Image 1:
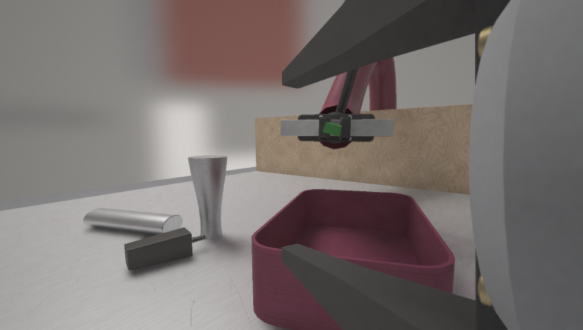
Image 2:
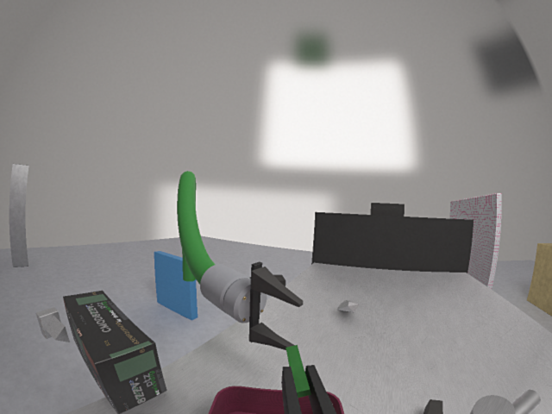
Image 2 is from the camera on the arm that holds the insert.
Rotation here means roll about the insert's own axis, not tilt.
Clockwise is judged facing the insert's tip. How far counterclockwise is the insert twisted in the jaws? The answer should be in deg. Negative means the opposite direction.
-16

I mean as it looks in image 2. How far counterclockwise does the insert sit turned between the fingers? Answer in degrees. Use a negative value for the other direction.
16
